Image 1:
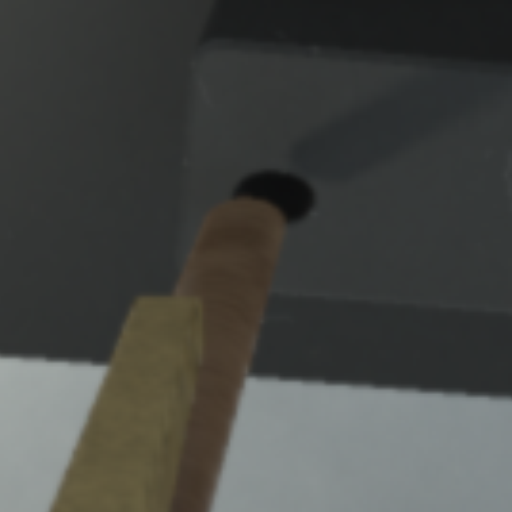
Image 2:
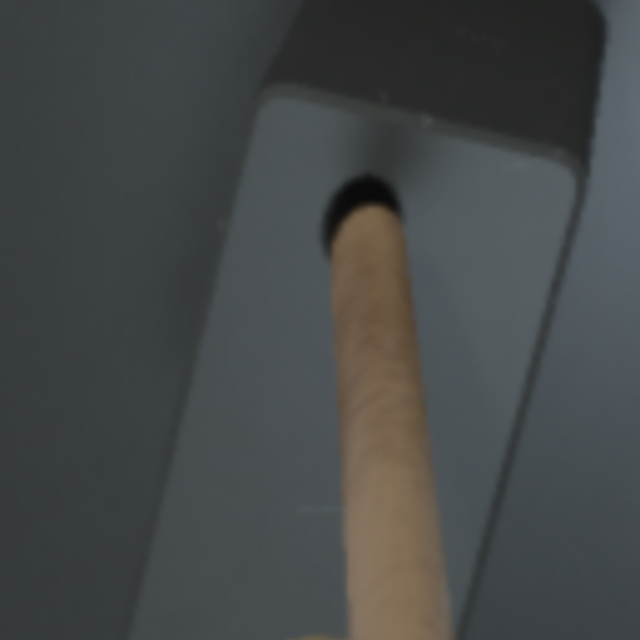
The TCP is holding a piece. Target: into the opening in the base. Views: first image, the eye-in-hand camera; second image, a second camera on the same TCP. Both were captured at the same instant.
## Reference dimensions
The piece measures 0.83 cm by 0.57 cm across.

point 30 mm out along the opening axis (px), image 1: (247, 323)
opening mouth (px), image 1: (274, 198)
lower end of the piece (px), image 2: (368, 255)
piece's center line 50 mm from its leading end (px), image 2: (397, 588)
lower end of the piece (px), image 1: (244, 225)
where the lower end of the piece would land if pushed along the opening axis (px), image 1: (255, 184)
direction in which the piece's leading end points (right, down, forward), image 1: [-0.04, -0.03, 1.00]
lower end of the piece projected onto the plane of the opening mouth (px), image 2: (385, 204)
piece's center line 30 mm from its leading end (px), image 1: (216, 310)
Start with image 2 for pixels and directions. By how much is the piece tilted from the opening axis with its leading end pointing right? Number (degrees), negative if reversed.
-9
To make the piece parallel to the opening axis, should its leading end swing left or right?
right
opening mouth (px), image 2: (361, 225)
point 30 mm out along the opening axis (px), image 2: (309, 378)
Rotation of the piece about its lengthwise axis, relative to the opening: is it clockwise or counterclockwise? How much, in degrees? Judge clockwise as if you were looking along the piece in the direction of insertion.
counterclockwise, 5 degrees
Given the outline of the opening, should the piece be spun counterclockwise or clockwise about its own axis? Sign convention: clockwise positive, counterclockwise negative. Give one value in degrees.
5
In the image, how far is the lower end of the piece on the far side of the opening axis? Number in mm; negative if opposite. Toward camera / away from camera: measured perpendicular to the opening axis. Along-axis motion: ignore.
-2
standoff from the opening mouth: 11 mm
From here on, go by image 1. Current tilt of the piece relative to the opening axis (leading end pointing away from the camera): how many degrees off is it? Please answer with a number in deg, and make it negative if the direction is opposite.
9
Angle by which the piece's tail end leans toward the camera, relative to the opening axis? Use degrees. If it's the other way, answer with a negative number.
9
